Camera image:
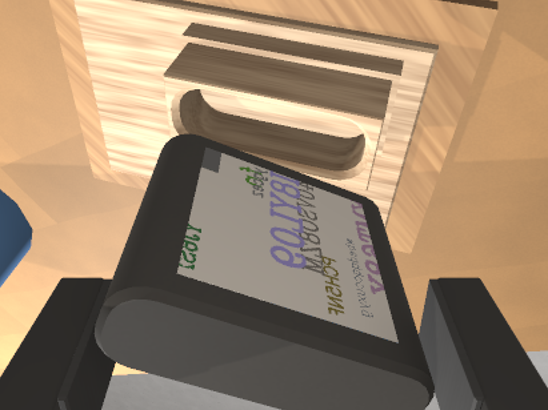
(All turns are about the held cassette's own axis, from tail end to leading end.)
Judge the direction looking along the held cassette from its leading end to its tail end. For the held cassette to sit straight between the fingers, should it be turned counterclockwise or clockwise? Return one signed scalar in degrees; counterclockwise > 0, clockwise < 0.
-22.9
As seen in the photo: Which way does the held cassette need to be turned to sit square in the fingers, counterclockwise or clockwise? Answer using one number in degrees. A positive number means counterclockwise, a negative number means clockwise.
22.9
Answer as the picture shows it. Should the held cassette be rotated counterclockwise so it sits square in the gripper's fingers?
yes
